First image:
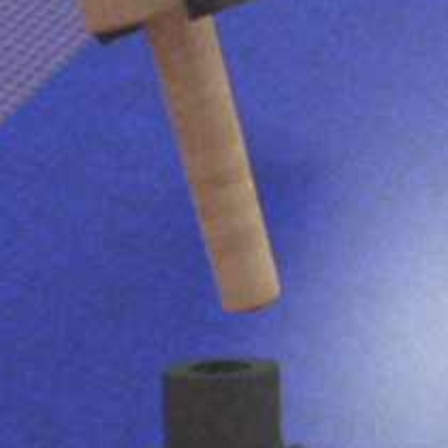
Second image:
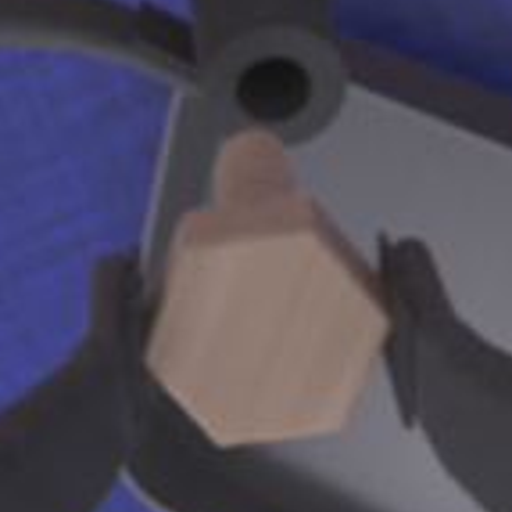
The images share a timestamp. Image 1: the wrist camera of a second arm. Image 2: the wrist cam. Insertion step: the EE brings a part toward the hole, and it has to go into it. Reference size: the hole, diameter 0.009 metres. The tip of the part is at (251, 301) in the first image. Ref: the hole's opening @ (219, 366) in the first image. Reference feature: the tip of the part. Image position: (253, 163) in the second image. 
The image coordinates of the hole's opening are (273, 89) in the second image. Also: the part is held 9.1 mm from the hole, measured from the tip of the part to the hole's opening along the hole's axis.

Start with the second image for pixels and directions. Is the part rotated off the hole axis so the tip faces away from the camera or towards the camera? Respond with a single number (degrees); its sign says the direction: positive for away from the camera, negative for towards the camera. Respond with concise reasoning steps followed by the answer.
If it were straight, the part would be seen about 36° from end-on
It's seen about 18° from end-on
Its rear end leans 36 - 18 = 18° towards the camera, so its tip points away from the camera
Answer: 18
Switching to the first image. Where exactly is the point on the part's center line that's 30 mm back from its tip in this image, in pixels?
(194, 85)
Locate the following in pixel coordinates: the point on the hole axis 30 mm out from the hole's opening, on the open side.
(211, 148)
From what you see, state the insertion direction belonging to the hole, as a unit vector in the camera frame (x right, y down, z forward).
[0.07, 0.96, 0.26]
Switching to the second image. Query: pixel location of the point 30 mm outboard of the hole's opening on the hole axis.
(303, 251)
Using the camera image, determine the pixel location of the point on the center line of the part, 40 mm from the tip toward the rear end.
(262, 299)
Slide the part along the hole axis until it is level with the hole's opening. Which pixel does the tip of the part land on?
(246, 118)
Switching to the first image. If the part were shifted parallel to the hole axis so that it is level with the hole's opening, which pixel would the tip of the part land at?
(253, 366)
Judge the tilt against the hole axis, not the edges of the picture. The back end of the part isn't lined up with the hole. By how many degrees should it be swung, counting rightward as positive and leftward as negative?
+13°
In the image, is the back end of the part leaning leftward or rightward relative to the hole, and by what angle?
Leftward, 13°
